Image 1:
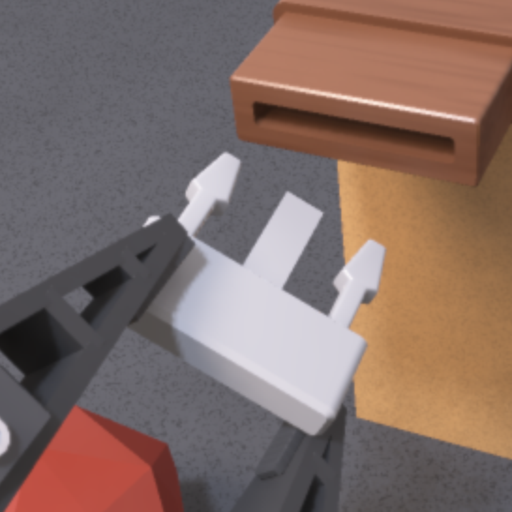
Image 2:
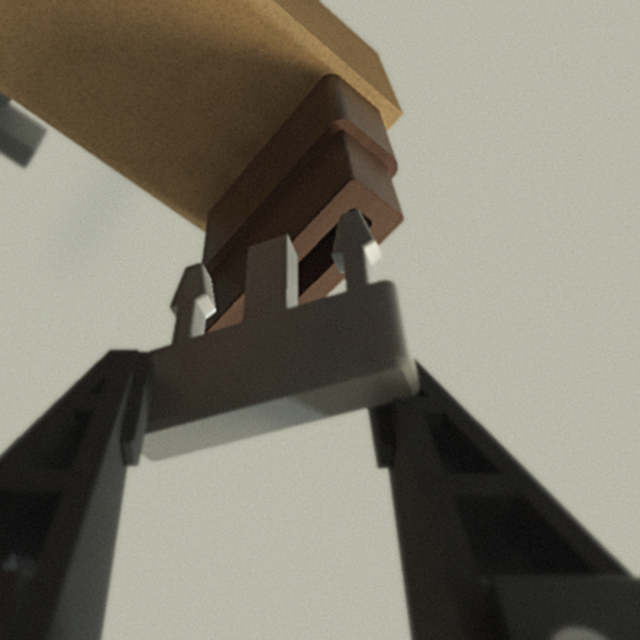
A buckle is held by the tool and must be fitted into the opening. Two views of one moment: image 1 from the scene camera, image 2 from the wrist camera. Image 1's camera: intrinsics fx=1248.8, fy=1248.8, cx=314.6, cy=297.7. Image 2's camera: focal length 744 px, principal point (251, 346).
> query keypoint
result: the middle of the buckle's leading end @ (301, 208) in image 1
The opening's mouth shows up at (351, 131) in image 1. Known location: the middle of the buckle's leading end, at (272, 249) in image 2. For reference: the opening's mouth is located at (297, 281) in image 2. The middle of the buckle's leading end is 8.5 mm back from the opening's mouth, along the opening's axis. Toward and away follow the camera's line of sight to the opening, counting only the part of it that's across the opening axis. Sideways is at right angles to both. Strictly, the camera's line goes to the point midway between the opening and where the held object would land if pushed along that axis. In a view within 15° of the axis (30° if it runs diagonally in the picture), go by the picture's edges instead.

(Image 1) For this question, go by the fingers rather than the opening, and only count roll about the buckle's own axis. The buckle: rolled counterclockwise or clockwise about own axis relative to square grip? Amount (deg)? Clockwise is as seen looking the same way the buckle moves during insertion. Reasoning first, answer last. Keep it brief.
Across its leading end, its midline runs from (219, 160) to (381, 257)
Square in the fingers, that would run from (239, 139) to (359, 275)
So it's rolled about 23° counterclockwise
Answer: counterclockwise, 23 degrees
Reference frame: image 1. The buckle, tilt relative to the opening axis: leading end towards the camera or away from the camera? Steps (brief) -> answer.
If it were straight, the buckle would be seen about 46° from end-on
It's seen about 42° from end-on
Its rear end leans 46 - 42 = 4° towards the camera, so its leading end points away from the camera
Answer: away
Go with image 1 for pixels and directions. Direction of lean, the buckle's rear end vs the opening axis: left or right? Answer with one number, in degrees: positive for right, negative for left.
3
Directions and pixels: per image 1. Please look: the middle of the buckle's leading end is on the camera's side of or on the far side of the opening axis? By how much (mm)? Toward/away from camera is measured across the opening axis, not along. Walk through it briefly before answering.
Image 1: leading end at (301, 208), opening at (351, 131)
Image 2: leading end at (272, 249), opening at (297, 281)
Let g be the gap along the axis, d the offset away from image 1's camera, and s the offset to the right in image 1
s ≈ 0.4 mm
In image 1 it looks 15.1 mm out along the axis: 0.66 g + 0.75 d = 15.1
In image 2 it looks -5.7 mm out along the axis: 0.54 g - 0.81 d + 0.23 s = -5.7
Solving: g = 8.4 mm, d = 12.7 mm
Answer: far side, 12.7 mm
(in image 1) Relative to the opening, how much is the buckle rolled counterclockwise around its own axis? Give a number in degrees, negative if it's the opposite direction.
-29
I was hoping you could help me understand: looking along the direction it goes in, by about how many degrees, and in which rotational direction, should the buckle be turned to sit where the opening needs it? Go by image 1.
29° counterclockwise
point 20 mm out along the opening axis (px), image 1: (301, 204)
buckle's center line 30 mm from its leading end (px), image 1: (233, 326)
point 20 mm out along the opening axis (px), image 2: (302, 347)
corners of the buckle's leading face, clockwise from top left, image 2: (182, 267), (359, 208), (367, 230), (194, 286)
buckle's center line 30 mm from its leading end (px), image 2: (268, 373)
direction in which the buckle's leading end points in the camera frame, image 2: [0.04, -0.66, 0.75]
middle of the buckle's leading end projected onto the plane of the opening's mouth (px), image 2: (272, 225)
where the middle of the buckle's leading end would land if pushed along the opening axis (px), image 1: (321, 179)
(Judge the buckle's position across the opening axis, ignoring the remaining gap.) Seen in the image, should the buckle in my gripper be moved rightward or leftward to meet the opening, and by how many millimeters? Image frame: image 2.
Rightward, 4.1 mm
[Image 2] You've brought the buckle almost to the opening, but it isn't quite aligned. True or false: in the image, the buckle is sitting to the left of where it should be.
True
